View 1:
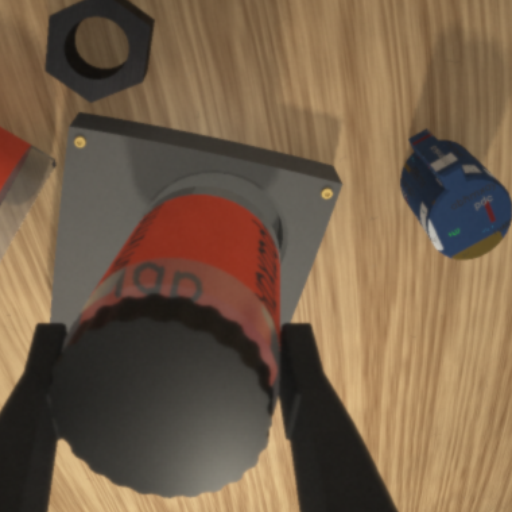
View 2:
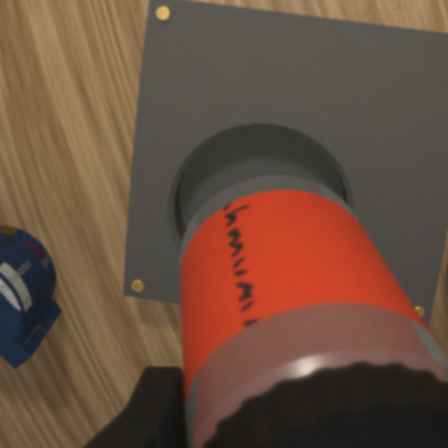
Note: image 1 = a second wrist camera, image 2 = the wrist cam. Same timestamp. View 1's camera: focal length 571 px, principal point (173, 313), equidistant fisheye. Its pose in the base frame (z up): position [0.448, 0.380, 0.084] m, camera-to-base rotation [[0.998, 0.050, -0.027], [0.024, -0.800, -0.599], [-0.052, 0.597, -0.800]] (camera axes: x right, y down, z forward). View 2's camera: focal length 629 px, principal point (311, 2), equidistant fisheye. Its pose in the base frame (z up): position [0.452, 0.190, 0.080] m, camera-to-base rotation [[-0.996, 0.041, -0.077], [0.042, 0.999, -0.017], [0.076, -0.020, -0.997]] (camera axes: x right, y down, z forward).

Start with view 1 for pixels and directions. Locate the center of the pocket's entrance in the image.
(212, 240)
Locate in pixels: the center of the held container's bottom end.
(206, 256)
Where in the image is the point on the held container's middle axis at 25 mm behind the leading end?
(197, 283)
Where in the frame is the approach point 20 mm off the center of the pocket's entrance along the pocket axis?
(213, 264)
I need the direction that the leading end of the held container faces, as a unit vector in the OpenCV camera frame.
[0.17, -0.47, 0.87]
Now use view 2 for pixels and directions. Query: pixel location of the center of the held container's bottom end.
(272, 256)
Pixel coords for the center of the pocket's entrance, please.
(261, 214)
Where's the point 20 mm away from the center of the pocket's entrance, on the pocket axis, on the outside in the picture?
(261, 234)
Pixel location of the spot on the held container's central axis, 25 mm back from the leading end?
(285, 299)
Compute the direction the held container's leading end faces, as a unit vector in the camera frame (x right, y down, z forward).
[-0.20, -0.11, 0.97]
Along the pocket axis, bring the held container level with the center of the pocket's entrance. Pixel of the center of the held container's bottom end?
(271, 231)
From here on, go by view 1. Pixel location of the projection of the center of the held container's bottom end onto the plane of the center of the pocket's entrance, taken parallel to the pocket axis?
(206, 227)
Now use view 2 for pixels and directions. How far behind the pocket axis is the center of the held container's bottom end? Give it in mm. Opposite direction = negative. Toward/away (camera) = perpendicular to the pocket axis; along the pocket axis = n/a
6.2
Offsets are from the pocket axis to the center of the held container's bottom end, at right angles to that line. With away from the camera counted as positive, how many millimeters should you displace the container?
-6.2 mm
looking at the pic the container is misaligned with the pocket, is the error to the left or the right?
to the right
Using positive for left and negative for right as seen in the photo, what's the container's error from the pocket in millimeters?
-3.4 mm
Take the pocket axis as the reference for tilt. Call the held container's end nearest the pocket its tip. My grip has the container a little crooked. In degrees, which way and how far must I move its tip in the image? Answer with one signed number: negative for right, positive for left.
-7.1°
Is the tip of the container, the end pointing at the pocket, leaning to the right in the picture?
No
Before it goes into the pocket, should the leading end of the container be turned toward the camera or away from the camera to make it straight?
away
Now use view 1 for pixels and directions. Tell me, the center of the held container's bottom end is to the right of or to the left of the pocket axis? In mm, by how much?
2.8 mm left
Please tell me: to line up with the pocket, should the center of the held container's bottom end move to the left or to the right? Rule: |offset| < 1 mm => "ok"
Right
